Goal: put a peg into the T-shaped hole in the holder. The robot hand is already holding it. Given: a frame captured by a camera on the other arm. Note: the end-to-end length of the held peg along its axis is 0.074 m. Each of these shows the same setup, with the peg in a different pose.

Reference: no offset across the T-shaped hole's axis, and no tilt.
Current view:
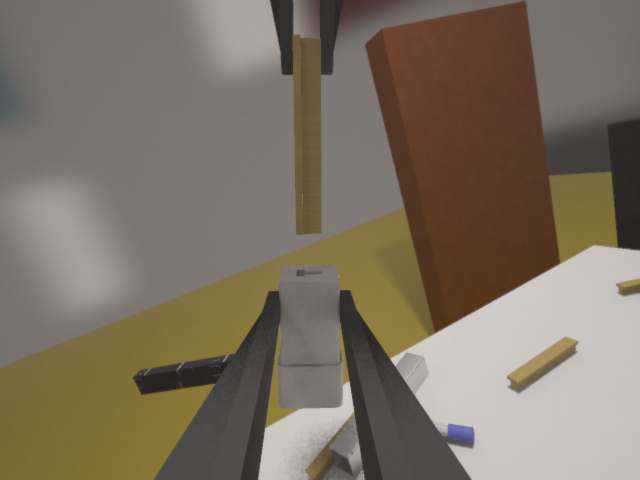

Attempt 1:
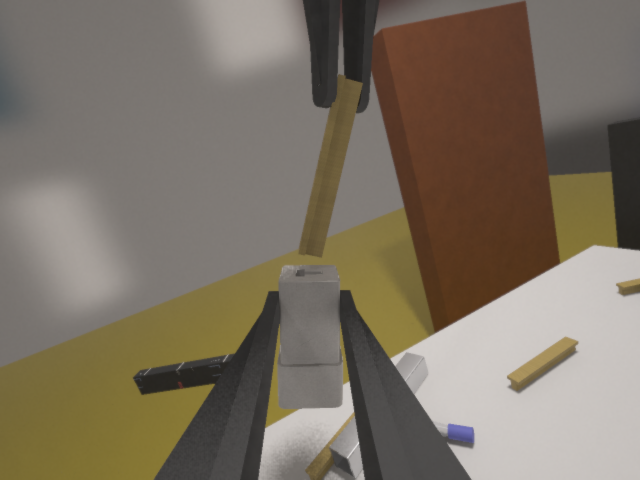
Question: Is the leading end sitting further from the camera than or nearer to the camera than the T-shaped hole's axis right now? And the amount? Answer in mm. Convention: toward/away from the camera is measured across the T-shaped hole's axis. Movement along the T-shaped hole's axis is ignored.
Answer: 5.0 mm further

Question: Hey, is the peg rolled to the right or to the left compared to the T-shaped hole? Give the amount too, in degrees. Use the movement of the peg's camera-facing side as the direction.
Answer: 2° right

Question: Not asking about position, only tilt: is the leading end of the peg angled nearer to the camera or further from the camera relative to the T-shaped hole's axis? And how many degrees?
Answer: 2° nearer

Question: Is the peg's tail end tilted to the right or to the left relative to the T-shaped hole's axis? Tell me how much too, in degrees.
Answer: 13° right

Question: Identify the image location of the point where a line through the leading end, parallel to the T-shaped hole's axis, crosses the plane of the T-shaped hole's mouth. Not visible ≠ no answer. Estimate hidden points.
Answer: (310, 269)

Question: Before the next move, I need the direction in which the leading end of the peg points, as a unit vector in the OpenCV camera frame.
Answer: [-0.22, 0.96, 0.15]

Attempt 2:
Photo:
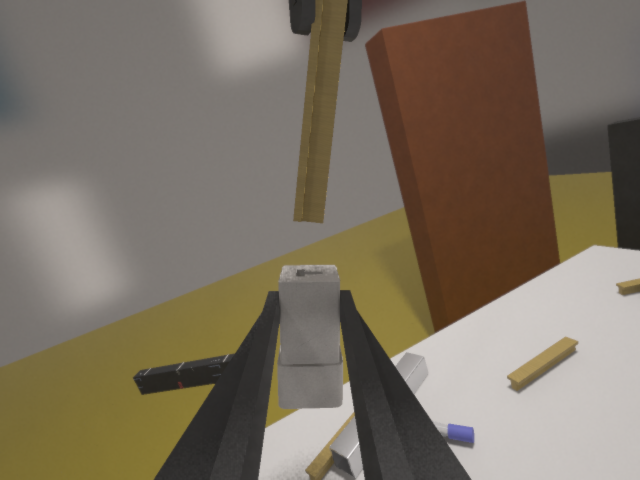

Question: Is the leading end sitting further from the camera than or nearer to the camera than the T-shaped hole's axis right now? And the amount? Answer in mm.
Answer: 18.0 mm nearer

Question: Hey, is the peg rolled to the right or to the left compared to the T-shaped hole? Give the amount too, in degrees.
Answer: 4° left

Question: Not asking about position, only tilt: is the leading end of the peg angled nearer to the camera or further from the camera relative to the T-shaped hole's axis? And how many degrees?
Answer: 1° nearer

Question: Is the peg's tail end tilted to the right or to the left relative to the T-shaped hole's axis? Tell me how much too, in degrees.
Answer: 6° right

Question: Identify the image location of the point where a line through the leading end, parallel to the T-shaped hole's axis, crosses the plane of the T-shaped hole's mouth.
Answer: (309, 285)

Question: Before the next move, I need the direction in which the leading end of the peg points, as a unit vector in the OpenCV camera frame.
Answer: [-0.11, 0.98, 0.16]

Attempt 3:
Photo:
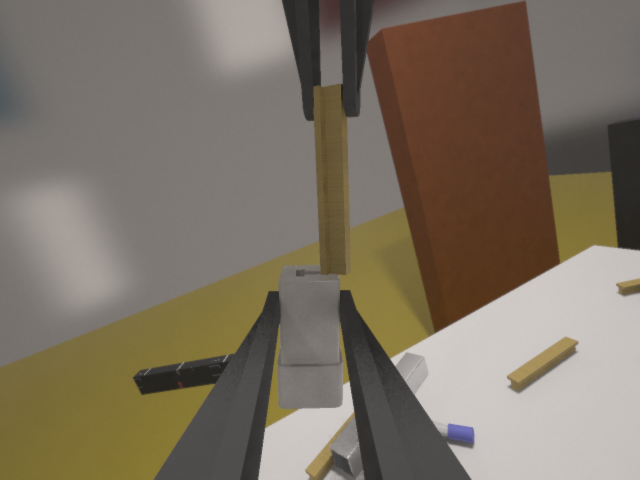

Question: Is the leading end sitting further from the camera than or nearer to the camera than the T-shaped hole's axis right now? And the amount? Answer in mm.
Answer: 1.5 mm nearer

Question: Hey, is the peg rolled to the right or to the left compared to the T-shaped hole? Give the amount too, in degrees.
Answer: 32° left

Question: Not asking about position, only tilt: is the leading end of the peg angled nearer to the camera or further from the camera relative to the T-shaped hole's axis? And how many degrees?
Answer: 0°

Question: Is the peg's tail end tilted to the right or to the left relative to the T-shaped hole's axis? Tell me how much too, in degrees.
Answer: 2° left

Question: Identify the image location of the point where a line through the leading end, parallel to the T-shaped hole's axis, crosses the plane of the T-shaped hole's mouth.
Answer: (337, 273)

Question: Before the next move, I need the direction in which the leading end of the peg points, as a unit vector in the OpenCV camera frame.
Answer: [0.04, 0.98, 0.19]

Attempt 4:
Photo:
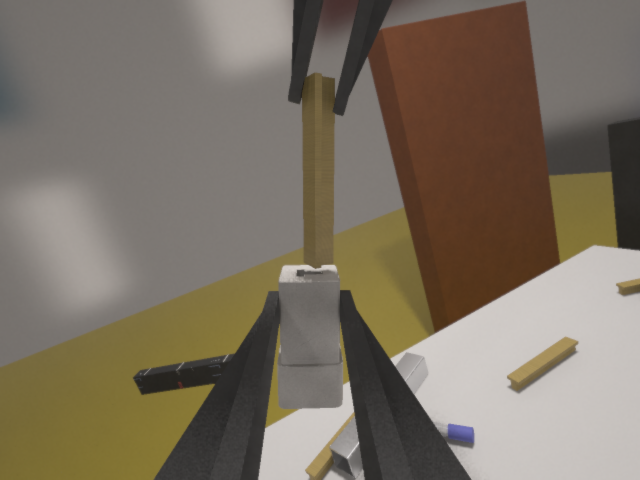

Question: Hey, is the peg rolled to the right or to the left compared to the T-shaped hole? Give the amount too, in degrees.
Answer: 28° right

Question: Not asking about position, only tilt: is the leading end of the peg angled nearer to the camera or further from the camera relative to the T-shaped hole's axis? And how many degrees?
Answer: 1° further

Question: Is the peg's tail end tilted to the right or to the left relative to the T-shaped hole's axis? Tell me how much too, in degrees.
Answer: 0°

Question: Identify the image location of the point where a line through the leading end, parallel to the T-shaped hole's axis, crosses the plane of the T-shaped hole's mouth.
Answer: (320, 272)

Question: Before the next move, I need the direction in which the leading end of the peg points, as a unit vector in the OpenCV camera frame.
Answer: [0.00, 0.98, 0.21]

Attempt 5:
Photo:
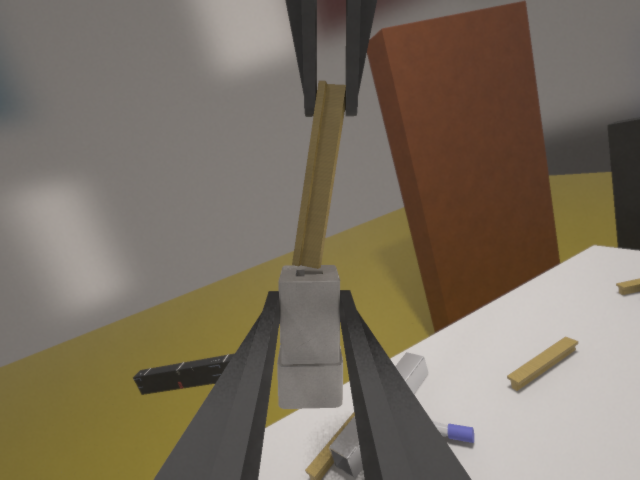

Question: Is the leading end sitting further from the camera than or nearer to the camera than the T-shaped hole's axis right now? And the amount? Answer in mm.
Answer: 2.2 mm nearer

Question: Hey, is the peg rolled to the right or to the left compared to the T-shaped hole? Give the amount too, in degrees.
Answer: 17° left

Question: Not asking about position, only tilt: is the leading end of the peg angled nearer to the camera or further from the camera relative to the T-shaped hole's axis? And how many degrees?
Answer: 5° nearer

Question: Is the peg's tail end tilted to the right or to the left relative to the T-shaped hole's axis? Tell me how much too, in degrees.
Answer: 9° right

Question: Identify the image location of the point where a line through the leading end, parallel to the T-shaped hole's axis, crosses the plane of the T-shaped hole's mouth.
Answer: (307, 273)

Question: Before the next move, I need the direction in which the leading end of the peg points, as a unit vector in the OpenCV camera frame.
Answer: [-0.15, 0.98, 0.09]
